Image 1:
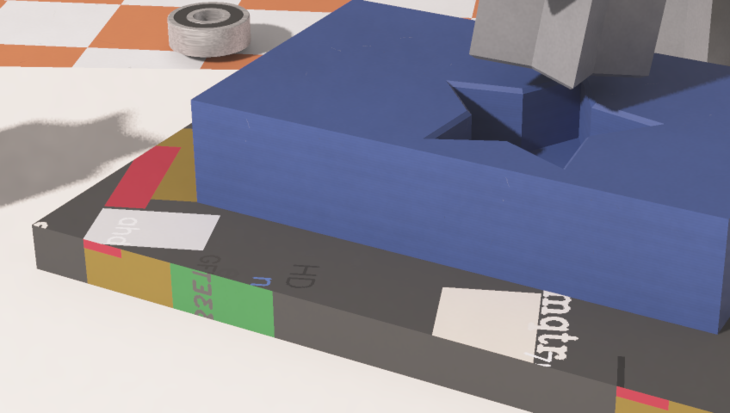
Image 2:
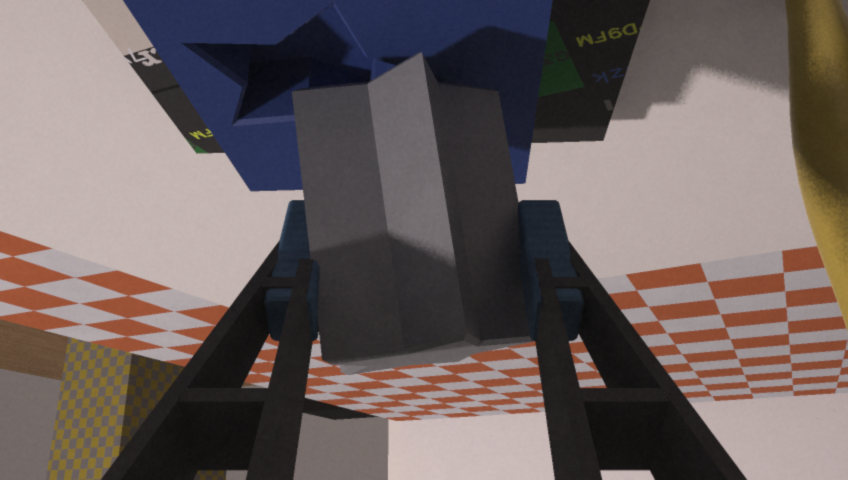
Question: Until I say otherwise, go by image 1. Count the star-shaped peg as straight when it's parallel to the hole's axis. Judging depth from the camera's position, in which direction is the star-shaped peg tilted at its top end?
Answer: Away from the camera's position

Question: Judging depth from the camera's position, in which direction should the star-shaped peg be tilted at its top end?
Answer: Toward the camera's position

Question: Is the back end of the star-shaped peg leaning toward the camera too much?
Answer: No

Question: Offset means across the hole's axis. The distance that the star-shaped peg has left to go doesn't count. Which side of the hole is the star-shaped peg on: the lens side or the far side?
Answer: the far side

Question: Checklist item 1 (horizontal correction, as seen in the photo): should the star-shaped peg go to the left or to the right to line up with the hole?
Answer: Left

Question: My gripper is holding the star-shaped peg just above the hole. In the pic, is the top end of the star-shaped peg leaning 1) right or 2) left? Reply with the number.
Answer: 1

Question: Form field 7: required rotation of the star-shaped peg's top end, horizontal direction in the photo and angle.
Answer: Left, 9.0°

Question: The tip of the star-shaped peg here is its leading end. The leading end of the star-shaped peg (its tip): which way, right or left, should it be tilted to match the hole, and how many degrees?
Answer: Right, 9.0°
